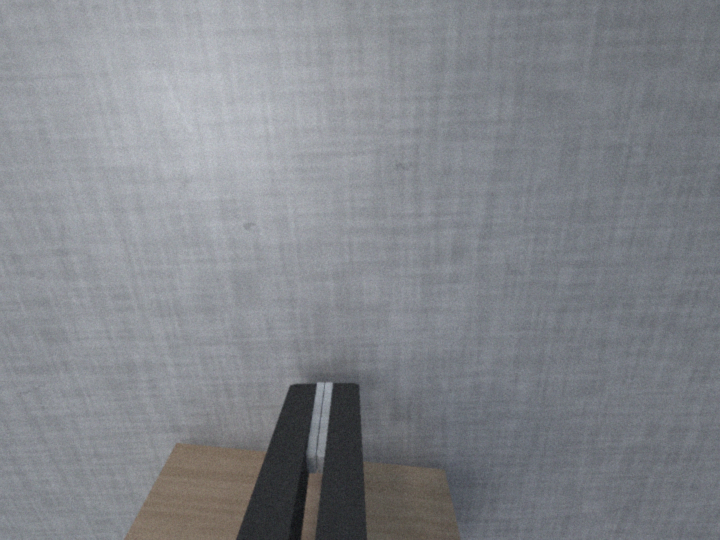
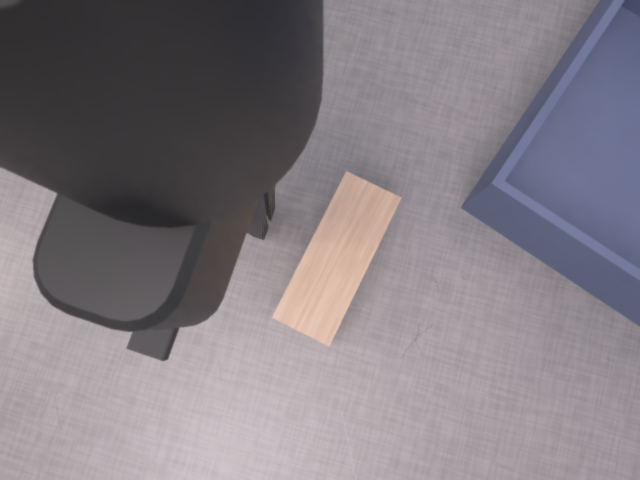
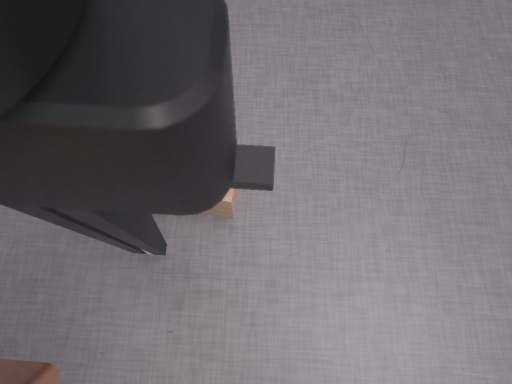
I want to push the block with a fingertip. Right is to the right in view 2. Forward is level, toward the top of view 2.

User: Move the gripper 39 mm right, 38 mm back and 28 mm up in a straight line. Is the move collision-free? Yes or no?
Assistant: No
